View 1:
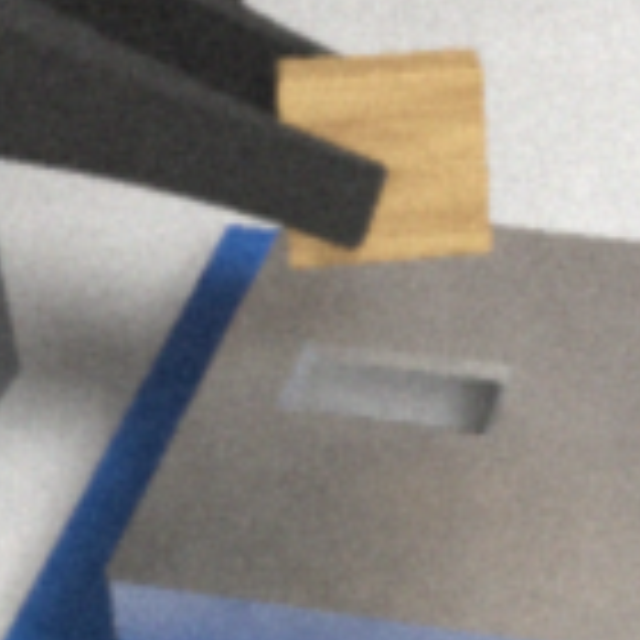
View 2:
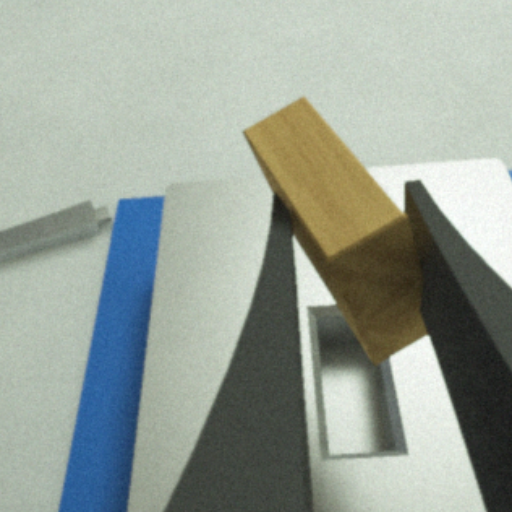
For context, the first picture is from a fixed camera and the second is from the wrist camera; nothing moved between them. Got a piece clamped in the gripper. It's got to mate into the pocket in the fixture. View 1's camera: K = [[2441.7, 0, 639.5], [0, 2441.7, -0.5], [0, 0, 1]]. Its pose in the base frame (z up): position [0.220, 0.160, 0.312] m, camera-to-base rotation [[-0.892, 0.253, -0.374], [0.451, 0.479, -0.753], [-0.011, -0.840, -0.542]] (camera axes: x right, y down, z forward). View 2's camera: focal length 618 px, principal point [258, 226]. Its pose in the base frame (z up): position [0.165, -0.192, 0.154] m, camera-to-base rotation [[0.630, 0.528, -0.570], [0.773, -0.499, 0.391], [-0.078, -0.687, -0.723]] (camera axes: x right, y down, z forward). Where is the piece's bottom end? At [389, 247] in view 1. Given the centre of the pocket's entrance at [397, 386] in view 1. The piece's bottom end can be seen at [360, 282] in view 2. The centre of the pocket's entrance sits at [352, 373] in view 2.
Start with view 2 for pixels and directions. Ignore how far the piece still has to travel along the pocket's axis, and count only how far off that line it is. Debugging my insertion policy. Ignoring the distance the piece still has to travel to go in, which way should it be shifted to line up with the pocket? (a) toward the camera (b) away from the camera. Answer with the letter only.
a
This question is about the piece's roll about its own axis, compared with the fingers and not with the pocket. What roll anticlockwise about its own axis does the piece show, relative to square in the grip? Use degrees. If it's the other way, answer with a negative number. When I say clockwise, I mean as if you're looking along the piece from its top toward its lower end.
21
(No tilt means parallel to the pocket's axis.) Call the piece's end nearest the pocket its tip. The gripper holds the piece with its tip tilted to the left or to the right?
The tip is tilted to the right.
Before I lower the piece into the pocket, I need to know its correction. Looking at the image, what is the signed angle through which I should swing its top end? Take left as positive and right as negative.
-14°
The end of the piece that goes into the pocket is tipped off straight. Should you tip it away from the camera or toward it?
toward
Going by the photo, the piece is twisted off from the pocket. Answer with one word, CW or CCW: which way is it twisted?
CCW
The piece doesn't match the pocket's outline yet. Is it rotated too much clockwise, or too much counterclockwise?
It's rotated too much counterclockwise.
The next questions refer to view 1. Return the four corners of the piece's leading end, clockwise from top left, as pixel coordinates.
[292, 243], [481, 227], [488, 252], [294, 269]
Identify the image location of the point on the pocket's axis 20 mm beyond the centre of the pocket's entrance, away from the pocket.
[389, 295]
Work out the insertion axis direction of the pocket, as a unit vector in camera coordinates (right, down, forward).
[0.01, 0.84, 0.54]
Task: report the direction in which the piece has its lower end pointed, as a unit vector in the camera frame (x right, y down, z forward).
[0.02, 0.96, 0.30]
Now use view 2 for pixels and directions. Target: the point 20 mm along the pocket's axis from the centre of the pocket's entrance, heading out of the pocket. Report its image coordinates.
[356, 320]
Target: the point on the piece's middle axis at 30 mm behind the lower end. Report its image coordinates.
[316, 174]
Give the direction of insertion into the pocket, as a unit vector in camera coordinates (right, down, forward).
[0.08, 0.69, 0.72]
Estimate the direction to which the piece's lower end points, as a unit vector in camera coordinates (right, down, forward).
[0.33, 0.60, 0.73]
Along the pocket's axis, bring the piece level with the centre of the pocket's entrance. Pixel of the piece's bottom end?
[354, 369]
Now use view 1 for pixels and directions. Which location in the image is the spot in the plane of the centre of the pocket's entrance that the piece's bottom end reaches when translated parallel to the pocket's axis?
[401, 389]
